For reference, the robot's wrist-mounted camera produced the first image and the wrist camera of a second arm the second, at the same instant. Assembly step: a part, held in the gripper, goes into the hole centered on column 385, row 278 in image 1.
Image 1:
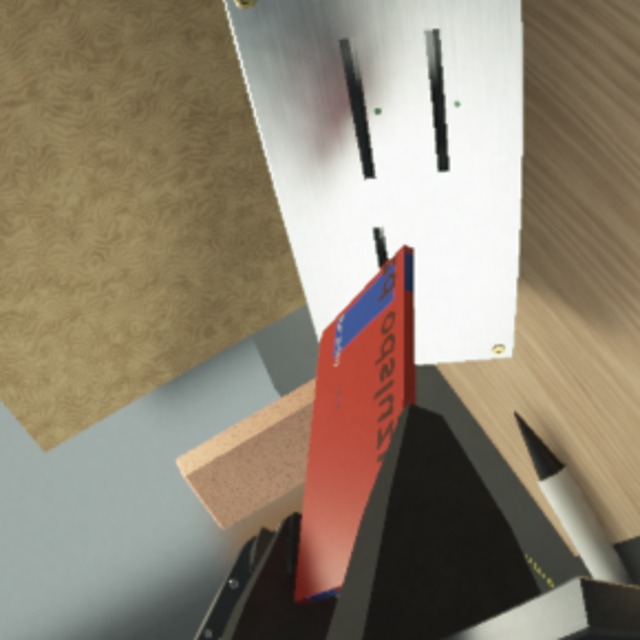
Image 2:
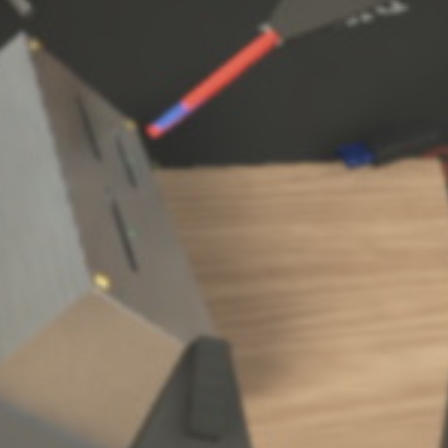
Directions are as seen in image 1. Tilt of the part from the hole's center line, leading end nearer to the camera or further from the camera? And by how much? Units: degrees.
nearer, 5 degrees
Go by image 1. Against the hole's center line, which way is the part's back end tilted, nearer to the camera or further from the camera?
further
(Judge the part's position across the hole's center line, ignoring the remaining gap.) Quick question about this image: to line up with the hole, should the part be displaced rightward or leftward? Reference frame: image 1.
It should be displaced rightward.
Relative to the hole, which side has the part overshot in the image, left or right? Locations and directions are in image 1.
Left
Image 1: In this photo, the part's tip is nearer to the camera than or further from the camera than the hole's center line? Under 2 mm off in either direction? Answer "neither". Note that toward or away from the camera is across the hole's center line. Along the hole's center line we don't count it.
nearer
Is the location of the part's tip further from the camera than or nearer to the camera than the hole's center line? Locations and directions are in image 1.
nearer
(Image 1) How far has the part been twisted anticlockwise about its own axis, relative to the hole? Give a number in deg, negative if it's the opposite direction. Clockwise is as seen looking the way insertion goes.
-39
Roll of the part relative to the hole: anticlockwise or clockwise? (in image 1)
clockwise
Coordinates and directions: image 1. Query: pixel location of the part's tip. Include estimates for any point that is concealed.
(363, 292)
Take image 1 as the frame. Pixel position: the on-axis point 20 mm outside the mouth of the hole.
(386, 325)
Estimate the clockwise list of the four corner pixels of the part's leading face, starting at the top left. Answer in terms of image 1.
(404, 242), (414, 247), (330, 335), (321, 331)
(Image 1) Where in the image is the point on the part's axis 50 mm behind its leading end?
(353, 475)
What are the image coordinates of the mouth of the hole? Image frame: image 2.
(121, 227)
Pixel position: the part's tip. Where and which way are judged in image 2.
(167, 123)
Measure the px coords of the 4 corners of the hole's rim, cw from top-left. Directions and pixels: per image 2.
(104, 185), (111, 190), (139, 274), (131, 268)
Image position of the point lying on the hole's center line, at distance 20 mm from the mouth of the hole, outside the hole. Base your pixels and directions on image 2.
(168, 188)
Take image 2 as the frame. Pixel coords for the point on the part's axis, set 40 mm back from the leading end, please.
(256, 50)
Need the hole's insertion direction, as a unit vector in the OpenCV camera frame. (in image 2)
[-0.77, 0.63, 0.01]
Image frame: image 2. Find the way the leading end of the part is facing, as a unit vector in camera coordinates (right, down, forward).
[-0.78, 0.62, 0.09]
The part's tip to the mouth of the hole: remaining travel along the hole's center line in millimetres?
29.9 mm
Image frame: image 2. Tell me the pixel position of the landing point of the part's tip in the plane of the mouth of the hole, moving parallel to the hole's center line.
(100, 178)
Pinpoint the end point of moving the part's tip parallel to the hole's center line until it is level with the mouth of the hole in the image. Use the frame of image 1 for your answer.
(364, 220)
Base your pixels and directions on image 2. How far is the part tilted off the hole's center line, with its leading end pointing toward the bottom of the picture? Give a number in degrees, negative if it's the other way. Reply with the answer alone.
0
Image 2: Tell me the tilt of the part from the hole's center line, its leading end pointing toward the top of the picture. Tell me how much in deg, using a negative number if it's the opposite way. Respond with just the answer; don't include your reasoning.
0
